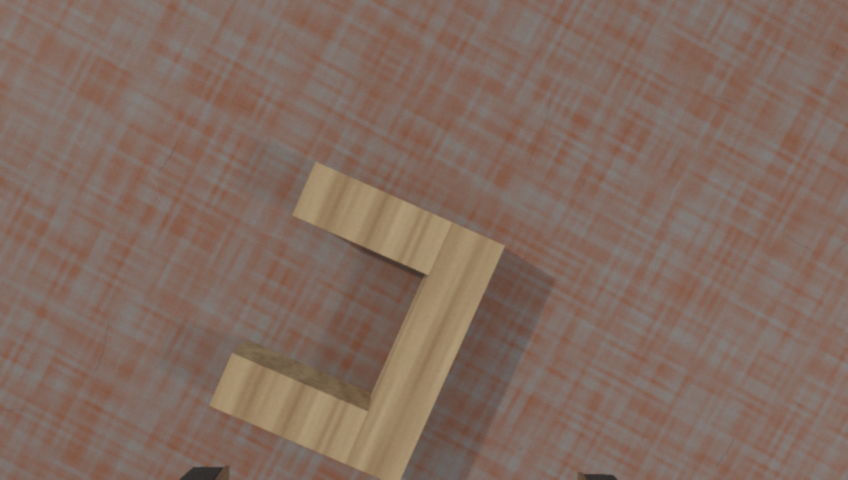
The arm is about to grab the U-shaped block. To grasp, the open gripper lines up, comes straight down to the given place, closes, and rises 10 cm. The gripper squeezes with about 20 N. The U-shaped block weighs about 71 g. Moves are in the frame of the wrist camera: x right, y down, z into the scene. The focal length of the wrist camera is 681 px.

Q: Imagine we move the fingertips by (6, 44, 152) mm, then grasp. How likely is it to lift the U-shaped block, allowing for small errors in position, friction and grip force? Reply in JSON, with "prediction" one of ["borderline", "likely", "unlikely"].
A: {"prediction": "unlikely"}

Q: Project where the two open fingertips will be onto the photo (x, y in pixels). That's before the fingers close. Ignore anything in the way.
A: (350, 454) and (509, 457)
